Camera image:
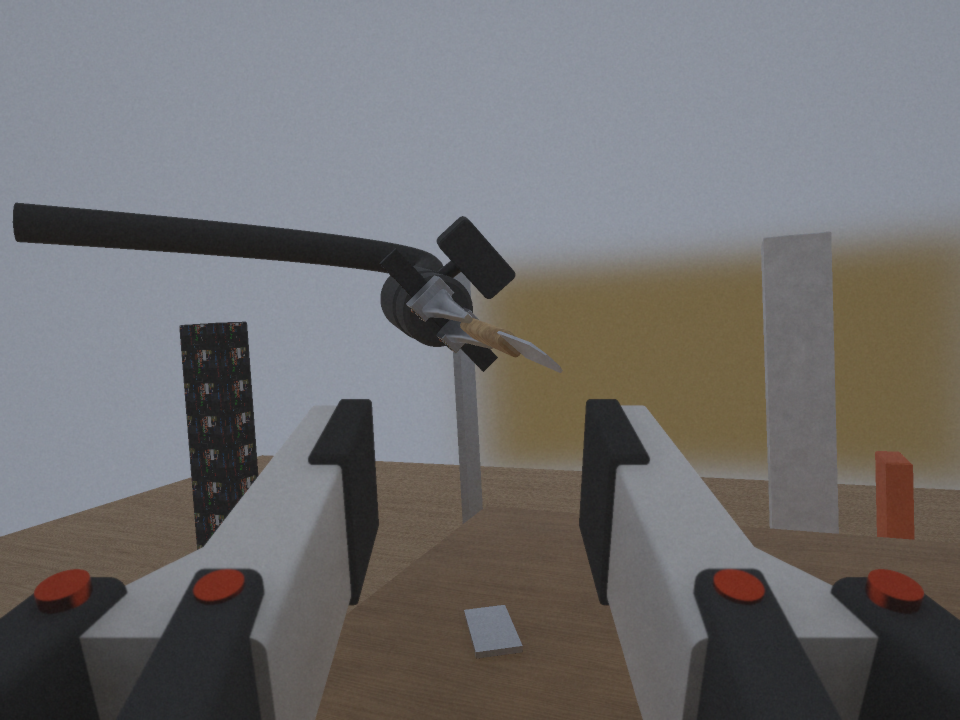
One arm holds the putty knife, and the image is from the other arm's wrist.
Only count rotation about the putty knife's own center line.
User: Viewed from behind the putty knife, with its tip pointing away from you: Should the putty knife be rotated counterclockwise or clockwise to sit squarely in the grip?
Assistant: counterclockwise

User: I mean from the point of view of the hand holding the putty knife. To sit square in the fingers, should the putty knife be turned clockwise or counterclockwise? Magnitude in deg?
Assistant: 6° counterclockwise

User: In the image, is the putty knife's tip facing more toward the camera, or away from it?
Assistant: toward

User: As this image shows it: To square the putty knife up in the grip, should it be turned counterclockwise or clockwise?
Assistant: clockwise
